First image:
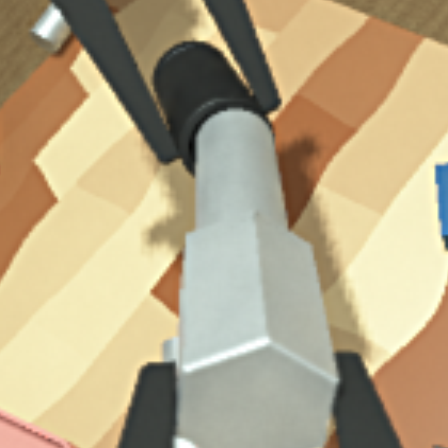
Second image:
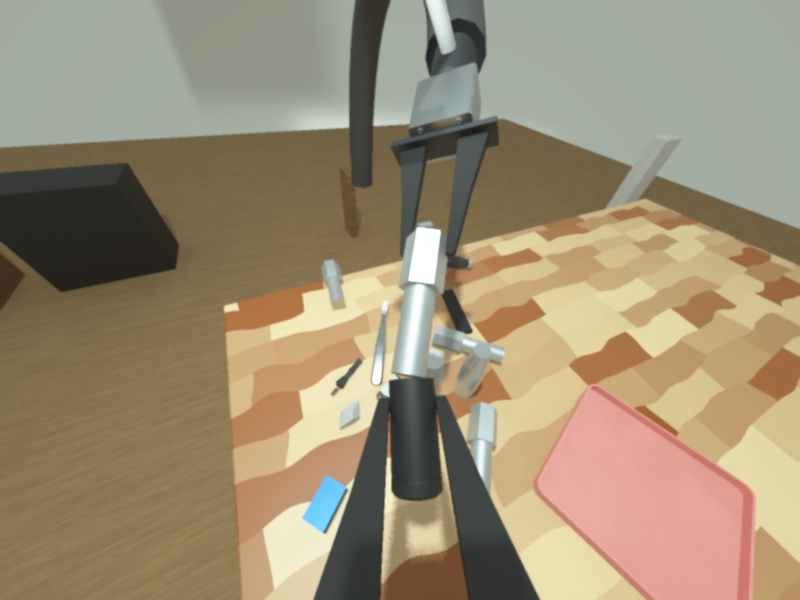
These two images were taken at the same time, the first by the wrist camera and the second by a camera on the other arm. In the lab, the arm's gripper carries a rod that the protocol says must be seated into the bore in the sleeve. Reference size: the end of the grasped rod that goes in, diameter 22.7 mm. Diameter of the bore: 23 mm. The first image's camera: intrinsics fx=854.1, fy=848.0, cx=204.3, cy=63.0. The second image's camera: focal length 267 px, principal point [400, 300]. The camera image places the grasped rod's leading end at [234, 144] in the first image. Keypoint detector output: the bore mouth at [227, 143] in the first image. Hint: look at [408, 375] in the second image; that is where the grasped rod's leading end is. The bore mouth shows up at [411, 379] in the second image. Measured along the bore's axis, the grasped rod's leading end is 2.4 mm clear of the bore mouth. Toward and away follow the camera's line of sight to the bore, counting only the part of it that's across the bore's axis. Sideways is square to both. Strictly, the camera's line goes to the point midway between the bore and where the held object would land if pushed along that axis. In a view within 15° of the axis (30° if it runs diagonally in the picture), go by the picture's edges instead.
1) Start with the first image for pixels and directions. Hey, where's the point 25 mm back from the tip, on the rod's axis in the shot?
[238, 189]
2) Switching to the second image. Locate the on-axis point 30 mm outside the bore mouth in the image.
[408, 333]
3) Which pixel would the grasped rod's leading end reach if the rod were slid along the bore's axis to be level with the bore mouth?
[408, 379]
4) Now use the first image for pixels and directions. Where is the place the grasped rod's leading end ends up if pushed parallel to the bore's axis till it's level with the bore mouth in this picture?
[233, 141]
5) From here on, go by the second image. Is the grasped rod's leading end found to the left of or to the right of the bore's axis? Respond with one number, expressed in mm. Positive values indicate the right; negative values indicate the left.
-1.8
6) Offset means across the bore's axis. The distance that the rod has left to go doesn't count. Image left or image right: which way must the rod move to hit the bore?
Image right
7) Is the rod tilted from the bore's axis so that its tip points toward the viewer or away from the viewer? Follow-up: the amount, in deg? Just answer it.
0 degrees
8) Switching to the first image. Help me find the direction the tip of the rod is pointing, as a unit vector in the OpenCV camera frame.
[0.00, -0.39, 0.92]
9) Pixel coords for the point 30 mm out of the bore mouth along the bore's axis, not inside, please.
[252, 189]
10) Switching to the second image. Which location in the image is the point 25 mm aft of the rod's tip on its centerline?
[413, 337]
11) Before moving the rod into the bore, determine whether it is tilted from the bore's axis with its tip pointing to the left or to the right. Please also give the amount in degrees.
left, 12 degrees
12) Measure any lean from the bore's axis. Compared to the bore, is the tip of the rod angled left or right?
Left.
